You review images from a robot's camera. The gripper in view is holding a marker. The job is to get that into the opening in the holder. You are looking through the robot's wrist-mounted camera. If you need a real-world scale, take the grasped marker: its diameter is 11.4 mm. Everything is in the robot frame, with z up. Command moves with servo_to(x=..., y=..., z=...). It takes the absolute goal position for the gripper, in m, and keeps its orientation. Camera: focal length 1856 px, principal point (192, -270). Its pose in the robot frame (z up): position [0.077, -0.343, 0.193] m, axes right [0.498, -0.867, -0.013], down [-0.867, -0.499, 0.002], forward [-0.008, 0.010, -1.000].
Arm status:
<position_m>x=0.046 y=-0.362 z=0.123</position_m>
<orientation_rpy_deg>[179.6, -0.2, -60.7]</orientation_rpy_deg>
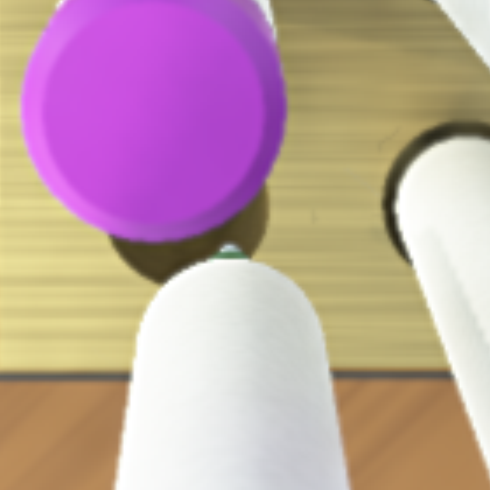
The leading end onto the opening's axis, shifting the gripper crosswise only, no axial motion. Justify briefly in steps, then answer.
Now at x=0.046 y=-0.362 z=0.123
Move by x=-0.003 y=0.003 z=0.000
x: 0.046 - 0.003 = 0.043
y: -0.362 + 0.003 = -0.359
z: 0.123 + 0.000 = 0.123
=> servo_to(x=0.043, y=-0.359, z=0.123)
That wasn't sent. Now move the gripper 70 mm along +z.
servo_to(x=0.046, y=-0.362, z=0.193)
